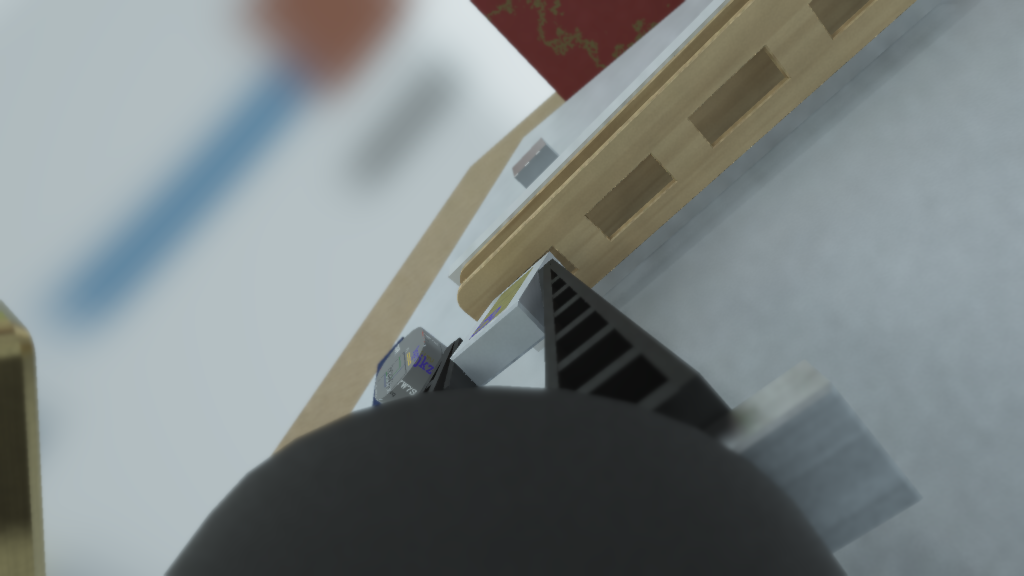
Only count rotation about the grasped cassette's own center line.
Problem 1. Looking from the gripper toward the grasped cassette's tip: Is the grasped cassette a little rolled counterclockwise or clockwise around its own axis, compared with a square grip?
counterclockwise
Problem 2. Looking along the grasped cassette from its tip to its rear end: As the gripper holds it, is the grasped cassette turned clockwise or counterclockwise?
clockwise
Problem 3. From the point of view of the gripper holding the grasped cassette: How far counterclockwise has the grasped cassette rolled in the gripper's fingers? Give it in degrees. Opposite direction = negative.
2
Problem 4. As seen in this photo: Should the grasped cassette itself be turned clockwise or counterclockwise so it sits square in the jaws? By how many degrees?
2 degrees clockwise
